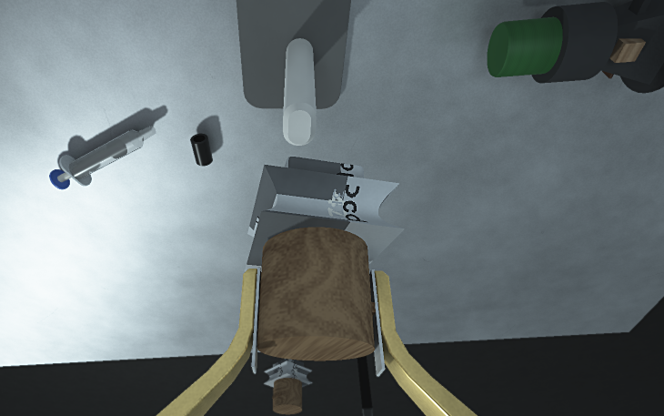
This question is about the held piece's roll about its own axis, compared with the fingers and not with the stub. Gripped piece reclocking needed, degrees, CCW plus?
+11°

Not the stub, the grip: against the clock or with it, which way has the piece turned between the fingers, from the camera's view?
with

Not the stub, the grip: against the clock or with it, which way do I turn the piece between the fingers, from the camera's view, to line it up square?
against

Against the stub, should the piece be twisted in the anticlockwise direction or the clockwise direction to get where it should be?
anticlockwise

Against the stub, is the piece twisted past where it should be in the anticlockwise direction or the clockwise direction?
clockwise

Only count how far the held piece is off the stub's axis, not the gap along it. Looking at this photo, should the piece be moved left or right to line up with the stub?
It should be moved left.

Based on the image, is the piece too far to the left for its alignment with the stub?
No

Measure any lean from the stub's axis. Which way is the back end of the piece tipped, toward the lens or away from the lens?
Away from the lens

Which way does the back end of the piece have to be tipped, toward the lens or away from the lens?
Toward the lens

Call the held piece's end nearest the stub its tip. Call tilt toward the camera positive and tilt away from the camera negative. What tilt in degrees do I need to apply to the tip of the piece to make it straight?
-15°
